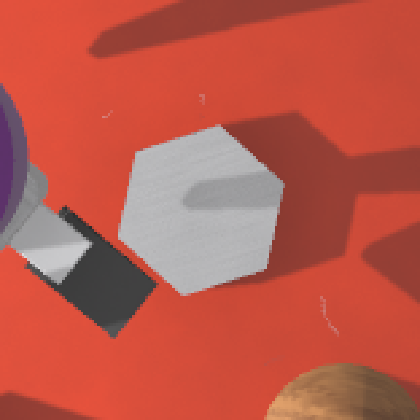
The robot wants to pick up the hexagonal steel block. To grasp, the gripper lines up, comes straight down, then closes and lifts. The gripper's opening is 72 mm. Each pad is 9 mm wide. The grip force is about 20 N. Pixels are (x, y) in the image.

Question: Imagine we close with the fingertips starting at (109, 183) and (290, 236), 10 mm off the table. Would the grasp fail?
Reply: No
